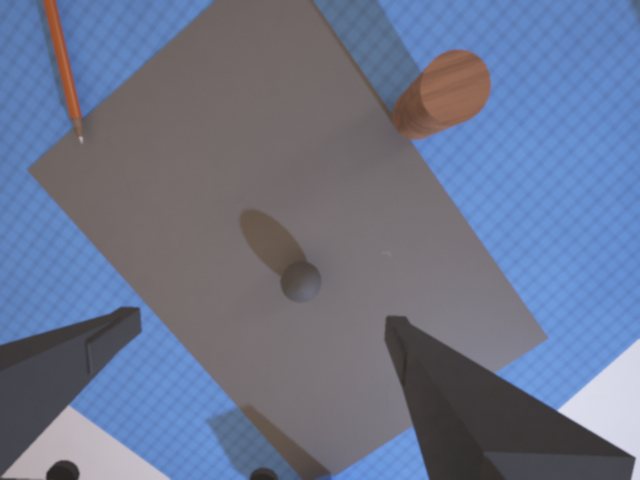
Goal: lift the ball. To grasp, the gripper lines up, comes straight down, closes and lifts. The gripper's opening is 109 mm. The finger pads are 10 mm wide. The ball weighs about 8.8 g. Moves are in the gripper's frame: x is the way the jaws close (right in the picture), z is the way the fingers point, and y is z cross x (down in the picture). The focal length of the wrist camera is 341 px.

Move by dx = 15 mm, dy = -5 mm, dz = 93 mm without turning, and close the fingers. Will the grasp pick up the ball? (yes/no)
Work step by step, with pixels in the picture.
Open fingertips: [230, 261] and [383, 266]
Their height above the table: 19 mm
Way in: clear.
The fingers overlap it by 8 mm from their tips.
They meet a corner or a slope.
That's too steep for friction to hold.
Answer: no
